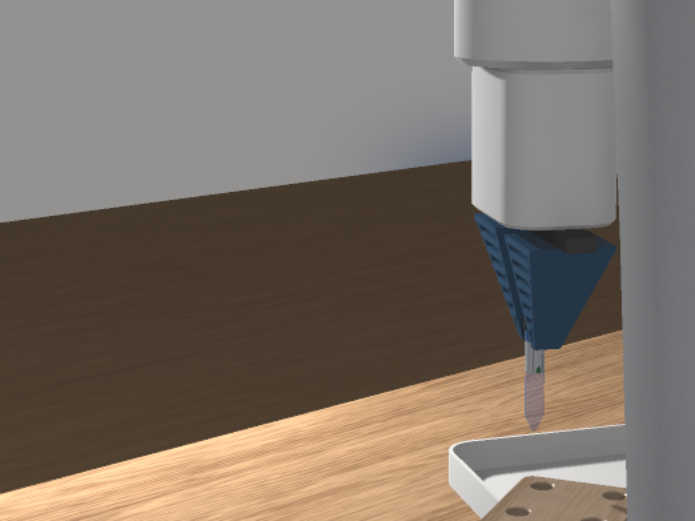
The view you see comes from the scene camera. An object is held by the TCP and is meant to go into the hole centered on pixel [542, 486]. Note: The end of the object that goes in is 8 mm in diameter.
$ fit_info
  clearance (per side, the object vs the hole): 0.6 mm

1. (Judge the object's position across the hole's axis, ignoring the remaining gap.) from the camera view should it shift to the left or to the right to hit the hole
to the right

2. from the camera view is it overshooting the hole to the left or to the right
to the left

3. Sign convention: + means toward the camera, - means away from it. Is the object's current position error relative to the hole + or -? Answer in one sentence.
The error is -.

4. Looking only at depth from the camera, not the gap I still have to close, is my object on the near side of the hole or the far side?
It's on the far side.

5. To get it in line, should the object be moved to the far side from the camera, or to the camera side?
To the camera side, 11.3 mm.
